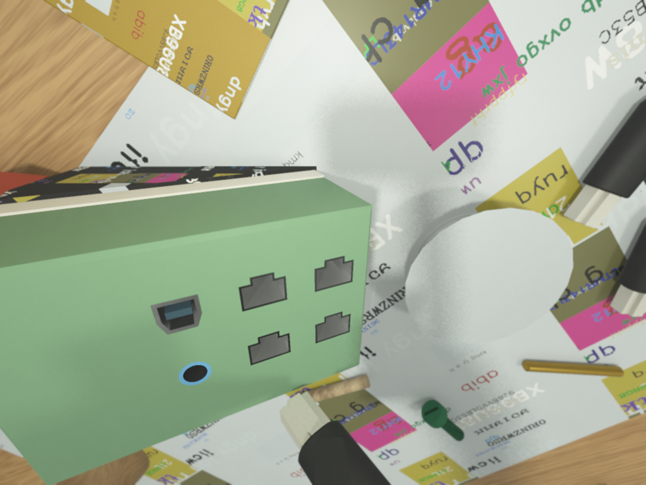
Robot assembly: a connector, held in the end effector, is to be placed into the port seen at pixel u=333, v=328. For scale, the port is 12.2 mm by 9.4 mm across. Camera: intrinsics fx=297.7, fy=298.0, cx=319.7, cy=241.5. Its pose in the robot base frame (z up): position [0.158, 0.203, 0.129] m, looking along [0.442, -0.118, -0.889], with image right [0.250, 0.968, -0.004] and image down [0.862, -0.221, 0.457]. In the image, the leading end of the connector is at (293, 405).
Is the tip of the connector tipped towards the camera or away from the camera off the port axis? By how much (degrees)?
towards, 6°
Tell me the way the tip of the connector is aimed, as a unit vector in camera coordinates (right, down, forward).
[-0.61, -0.38, 0.69]
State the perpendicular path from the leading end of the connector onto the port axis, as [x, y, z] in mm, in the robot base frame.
[-22.6, 21.8, -7.0]
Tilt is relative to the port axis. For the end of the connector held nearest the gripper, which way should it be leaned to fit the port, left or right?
left
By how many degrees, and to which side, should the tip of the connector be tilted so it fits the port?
13° to the right
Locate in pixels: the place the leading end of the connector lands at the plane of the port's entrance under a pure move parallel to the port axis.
(290, 397)
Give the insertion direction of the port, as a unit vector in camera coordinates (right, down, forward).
[-0.41, -0.42, 0.81]
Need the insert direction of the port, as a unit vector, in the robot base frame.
[-0.10, -0.40, -0.91]
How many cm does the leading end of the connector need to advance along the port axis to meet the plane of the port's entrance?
0.34 cm
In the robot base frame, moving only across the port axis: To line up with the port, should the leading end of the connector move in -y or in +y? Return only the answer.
+y
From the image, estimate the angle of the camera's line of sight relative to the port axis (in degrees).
50°
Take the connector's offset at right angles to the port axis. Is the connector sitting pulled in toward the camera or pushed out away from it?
Pushed out away from the camera, 20.9 mm.
